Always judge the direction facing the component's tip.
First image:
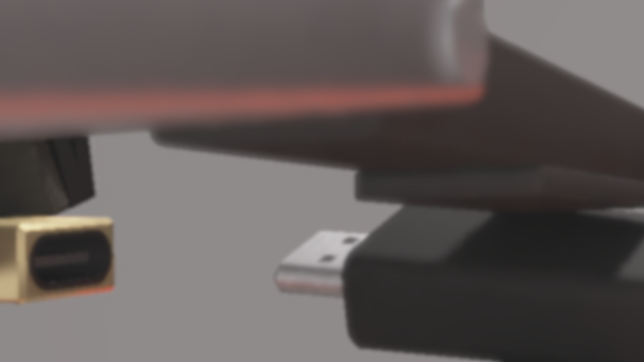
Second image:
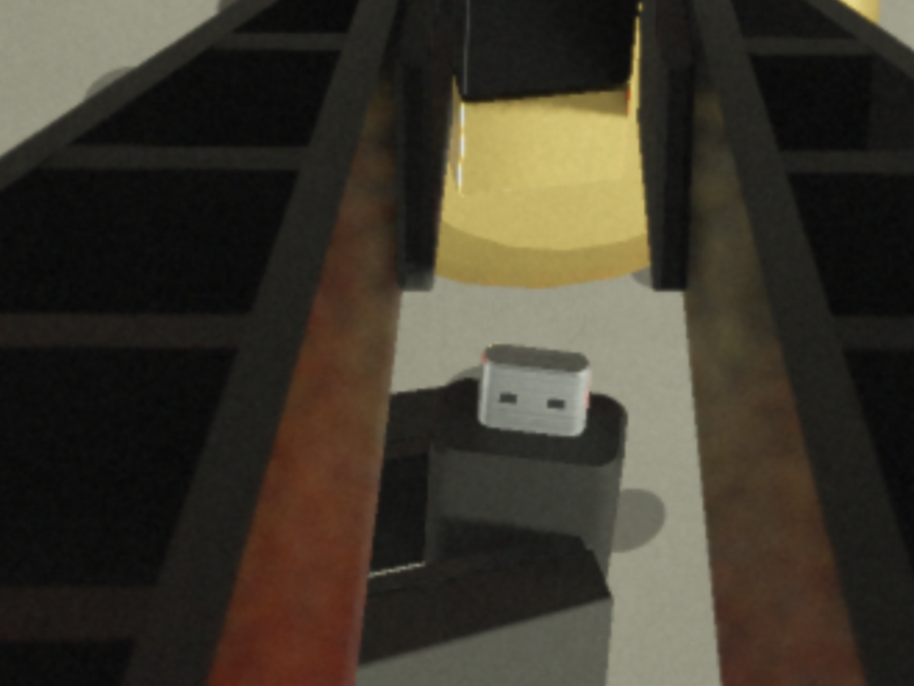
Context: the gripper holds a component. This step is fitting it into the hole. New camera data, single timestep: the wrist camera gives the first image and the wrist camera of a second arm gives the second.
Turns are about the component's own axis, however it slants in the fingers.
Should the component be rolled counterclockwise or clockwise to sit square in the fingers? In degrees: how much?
counterclockwise, 23°
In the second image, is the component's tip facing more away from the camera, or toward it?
toward
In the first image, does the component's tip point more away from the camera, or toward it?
away
